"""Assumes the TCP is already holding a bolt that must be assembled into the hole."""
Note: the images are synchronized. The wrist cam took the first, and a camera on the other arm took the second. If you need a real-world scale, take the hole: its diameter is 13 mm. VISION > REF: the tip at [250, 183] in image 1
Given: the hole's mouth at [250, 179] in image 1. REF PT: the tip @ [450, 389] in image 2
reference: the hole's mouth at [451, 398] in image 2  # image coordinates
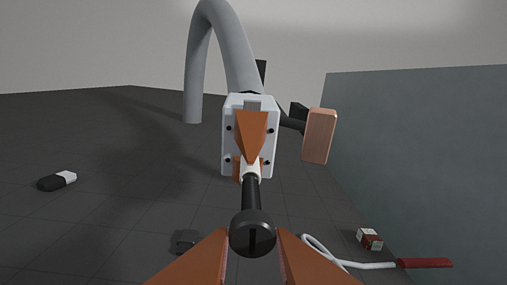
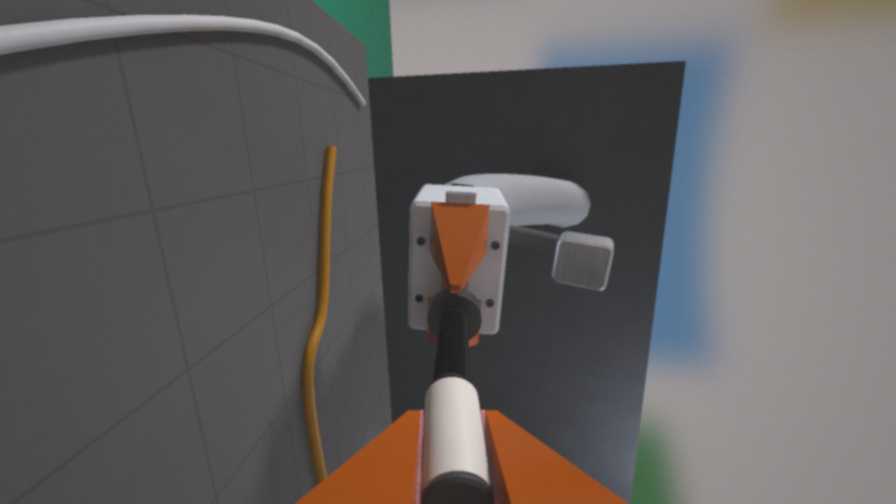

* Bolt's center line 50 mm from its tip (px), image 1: [252, 234]
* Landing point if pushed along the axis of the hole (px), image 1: [250, 179]
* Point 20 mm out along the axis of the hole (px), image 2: [449, 359]
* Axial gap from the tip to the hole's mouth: 4.0 mm
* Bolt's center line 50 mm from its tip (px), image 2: [454, 314]

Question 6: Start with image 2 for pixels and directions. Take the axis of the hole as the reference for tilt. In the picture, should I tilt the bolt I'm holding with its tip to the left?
No

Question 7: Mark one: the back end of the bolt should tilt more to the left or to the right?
left
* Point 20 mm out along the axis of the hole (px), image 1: [250, 197]
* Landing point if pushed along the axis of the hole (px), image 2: [451, 398]
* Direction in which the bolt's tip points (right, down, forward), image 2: [-0.07, 0.31, -0.95]
